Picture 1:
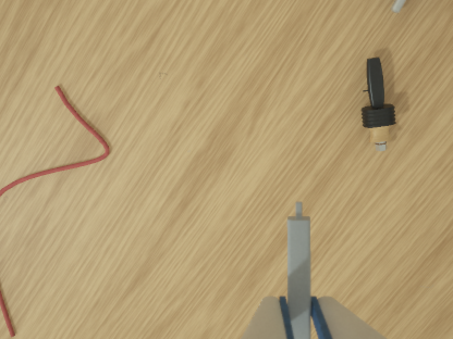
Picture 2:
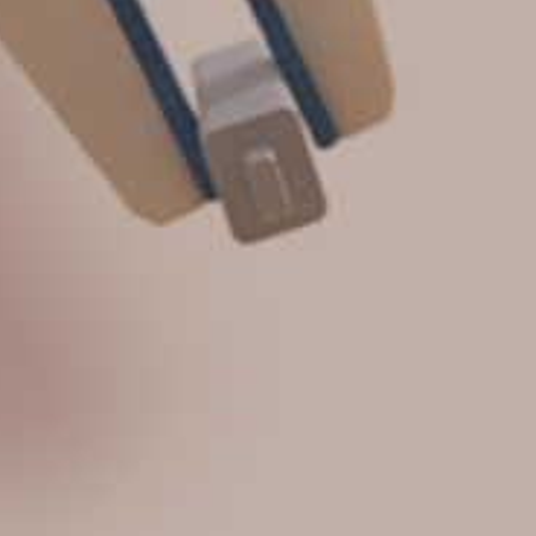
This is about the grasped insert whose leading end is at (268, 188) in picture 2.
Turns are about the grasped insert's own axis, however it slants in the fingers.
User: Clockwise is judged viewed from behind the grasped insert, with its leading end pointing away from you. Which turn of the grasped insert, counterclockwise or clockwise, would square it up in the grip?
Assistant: clockwise
